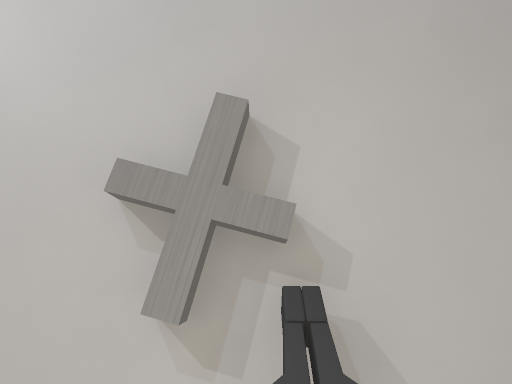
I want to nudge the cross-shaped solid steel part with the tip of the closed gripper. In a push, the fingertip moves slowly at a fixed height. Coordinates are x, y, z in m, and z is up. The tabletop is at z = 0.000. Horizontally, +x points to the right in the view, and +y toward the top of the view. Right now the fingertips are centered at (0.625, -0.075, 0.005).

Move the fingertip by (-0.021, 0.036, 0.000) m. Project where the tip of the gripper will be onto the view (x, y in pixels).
(246, 209)

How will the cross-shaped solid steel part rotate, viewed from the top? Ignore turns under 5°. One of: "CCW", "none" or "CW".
CCW
